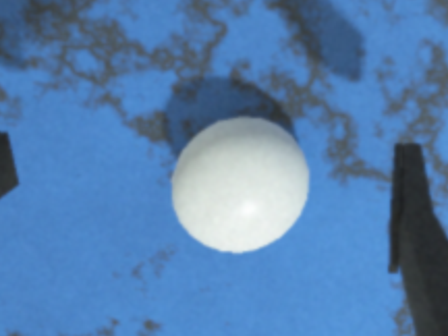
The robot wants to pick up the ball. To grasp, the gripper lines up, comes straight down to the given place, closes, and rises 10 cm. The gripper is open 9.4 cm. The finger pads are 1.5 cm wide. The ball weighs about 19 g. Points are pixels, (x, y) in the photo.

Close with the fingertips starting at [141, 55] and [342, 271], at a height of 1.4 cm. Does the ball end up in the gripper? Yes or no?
Yes
